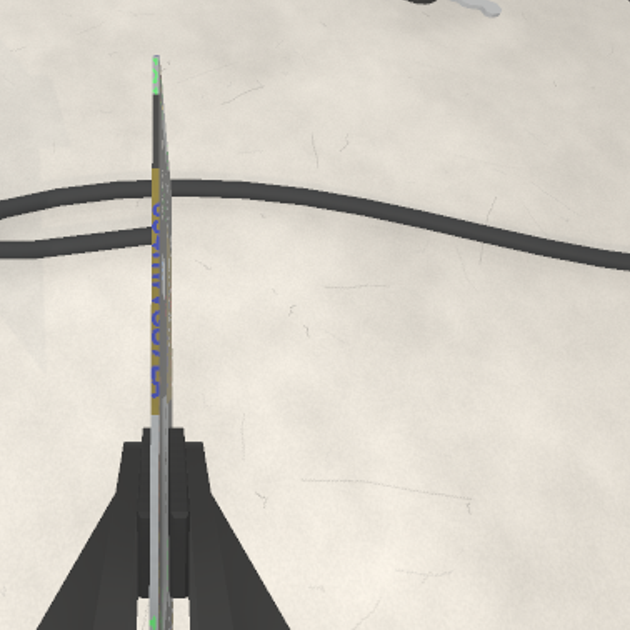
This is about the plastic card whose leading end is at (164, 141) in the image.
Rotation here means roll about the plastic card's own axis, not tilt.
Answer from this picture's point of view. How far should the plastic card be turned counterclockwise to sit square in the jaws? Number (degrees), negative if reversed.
-2
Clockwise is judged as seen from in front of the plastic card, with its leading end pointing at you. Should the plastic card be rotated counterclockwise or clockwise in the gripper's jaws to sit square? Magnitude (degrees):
2° counterclockwise
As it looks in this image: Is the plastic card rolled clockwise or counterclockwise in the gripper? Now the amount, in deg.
2° counterclockwise
